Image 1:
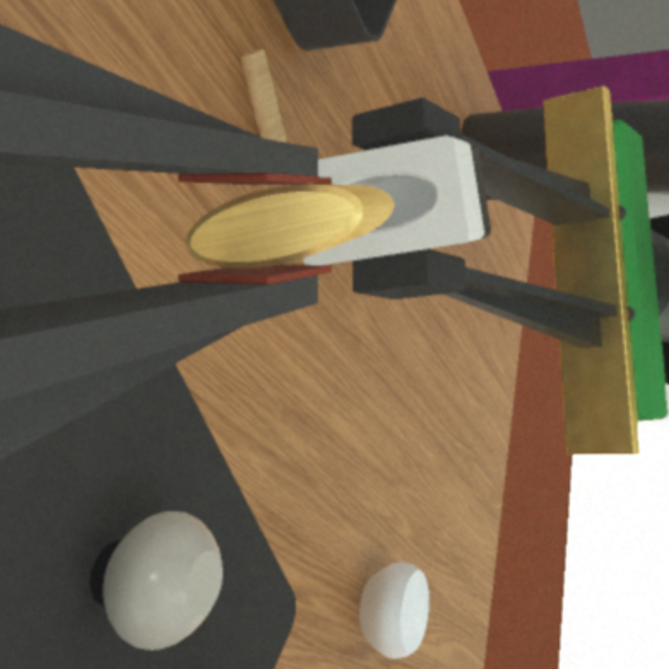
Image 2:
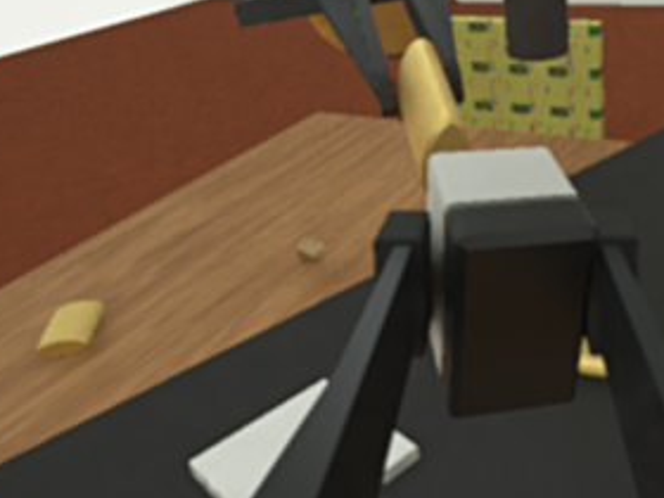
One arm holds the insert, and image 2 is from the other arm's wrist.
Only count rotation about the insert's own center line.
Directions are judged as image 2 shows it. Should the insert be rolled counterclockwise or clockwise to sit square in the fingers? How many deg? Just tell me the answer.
counterclockwise, 12 degrees

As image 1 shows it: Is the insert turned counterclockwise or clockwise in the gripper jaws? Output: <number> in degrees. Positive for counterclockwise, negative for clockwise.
12

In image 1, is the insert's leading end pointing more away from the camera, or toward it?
away

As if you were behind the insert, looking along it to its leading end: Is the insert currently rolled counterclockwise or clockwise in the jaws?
counterclockwise

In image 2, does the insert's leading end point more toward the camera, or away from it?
toward
